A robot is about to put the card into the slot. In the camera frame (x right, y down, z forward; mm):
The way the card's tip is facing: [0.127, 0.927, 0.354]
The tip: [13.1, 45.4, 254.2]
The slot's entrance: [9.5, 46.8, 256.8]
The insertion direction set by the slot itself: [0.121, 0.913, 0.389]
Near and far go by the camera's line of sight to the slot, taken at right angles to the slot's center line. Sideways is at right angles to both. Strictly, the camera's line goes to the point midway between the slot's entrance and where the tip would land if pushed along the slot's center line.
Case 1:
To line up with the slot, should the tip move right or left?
left
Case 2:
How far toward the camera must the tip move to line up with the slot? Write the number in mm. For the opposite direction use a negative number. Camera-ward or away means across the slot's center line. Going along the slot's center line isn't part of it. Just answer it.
-1.9
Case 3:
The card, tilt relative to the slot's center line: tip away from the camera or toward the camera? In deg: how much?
2° toward
